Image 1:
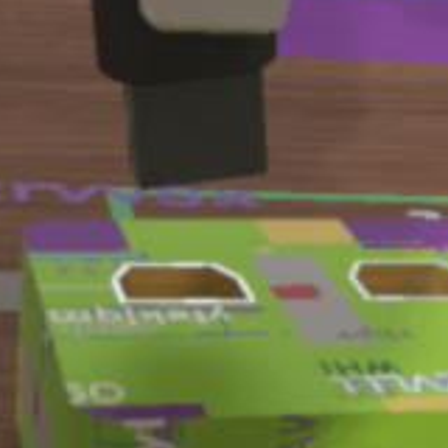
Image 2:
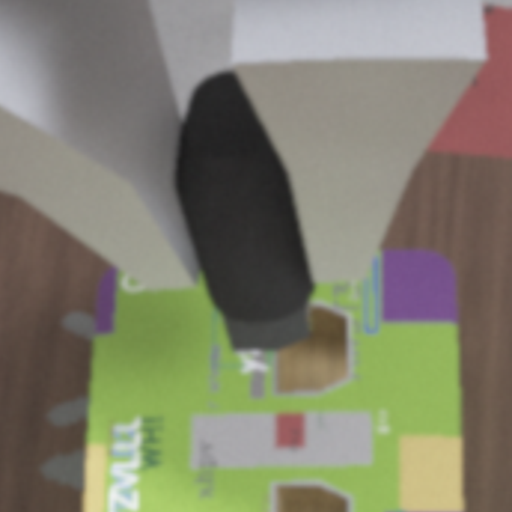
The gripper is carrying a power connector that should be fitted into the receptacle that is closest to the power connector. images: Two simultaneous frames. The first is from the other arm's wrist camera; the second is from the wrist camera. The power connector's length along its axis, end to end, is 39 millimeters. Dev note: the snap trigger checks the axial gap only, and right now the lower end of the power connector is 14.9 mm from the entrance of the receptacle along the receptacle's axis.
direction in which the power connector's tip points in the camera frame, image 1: [0.06, 0.92, 0.39]
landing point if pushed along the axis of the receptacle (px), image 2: (283, 347)
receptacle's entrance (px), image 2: (312, 347)
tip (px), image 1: (194, 168)
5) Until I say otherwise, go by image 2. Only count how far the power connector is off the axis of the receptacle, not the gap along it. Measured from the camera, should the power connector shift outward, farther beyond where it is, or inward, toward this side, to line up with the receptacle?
Inward
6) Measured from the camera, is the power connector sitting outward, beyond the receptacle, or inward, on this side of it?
Outward
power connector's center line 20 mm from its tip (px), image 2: (255, 220)
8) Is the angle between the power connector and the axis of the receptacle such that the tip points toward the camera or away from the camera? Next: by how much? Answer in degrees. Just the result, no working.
8° toward
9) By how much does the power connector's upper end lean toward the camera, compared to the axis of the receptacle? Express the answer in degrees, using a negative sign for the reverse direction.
-8
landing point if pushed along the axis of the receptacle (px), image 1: (185, 297)
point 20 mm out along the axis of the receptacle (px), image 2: (301, 292)
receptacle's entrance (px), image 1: (179, 282)
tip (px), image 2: (273, 308)
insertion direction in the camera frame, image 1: [-0.07, 0.93, 0.36]
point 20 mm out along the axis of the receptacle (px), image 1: (190, 111)
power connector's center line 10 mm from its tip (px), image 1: (188, 77)
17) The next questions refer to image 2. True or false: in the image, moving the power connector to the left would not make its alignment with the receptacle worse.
False
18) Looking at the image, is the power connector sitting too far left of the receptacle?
Yes
